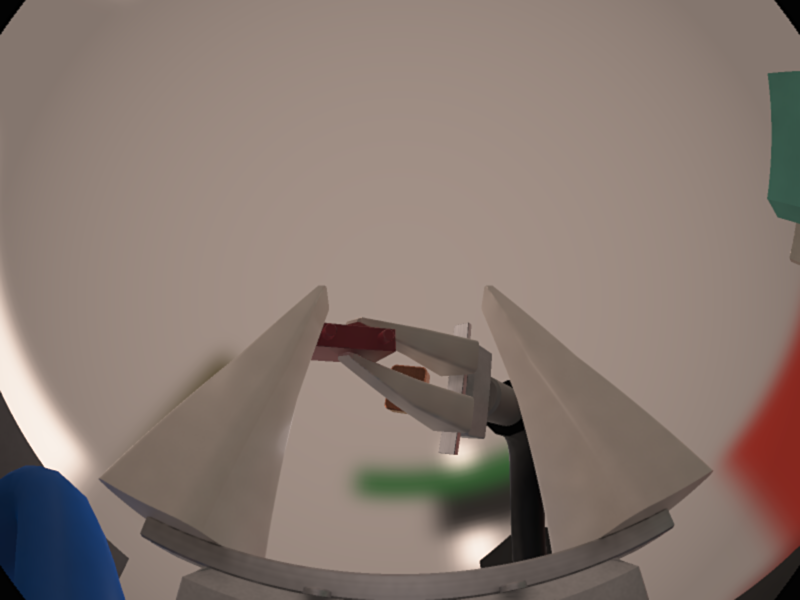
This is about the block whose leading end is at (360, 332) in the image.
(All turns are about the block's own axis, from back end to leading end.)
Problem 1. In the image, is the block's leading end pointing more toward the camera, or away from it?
toward
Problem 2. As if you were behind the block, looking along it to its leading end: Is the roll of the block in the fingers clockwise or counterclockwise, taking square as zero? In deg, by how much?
13° clockwise
